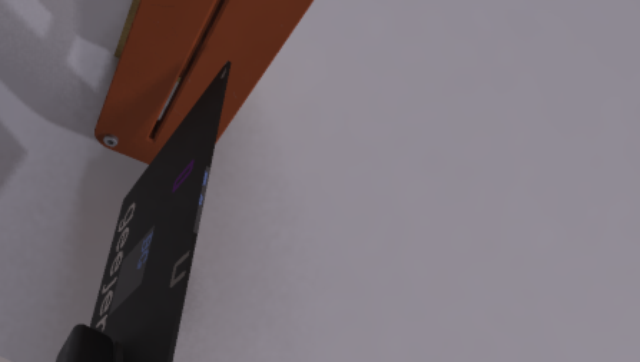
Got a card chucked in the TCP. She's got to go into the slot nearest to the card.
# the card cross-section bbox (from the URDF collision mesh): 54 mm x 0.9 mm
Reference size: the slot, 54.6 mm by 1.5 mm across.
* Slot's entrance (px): (181, 79)
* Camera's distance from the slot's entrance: 17.5 cm
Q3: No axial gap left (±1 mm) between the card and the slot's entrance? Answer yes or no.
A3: No
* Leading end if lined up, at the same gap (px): (165, 129)
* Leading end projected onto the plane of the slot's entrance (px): (185, 90)
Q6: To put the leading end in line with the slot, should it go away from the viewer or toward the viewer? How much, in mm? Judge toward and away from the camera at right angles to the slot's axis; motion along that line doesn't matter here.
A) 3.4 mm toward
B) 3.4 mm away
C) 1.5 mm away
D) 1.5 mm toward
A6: A
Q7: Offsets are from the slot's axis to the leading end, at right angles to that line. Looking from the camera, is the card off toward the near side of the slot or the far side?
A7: Far side
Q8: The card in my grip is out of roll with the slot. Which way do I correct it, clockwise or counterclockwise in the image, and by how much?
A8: Counterclockwise, by 8°.
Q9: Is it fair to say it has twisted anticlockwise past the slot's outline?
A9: No
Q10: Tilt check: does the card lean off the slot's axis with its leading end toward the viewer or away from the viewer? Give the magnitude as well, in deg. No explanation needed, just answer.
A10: 8 degrees away
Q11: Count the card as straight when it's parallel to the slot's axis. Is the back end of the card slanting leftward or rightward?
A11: It slants rightward.
